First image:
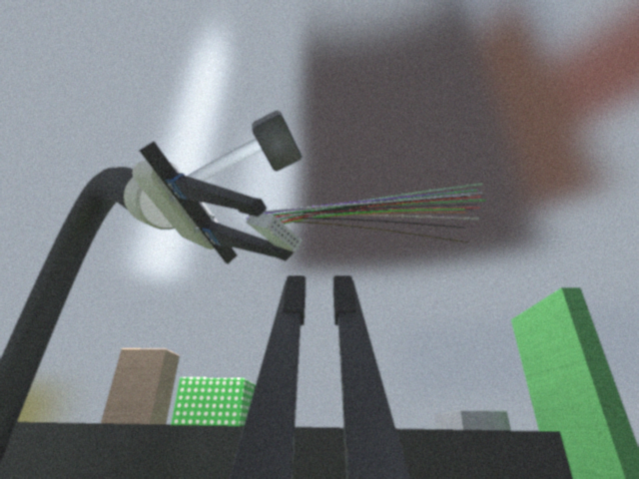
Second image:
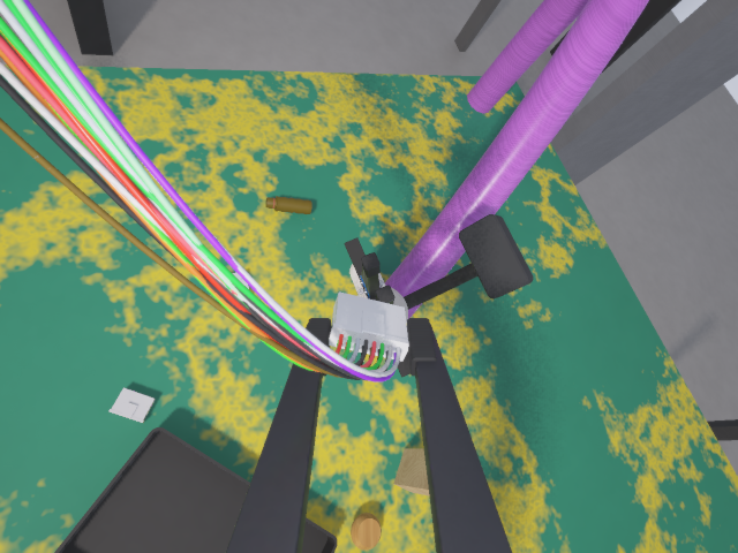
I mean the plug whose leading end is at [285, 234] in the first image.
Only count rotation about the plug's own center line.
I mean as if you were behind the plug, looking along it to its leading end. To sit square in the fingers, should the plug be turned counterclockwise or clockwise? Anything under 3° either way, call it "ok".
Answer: Counterclockwise

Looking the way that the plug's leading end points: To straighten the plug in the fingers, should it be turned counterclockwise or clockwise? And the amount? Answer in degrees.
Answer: Counterclockwise, 17°

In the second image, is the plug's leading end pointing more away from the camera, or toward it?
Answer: Away
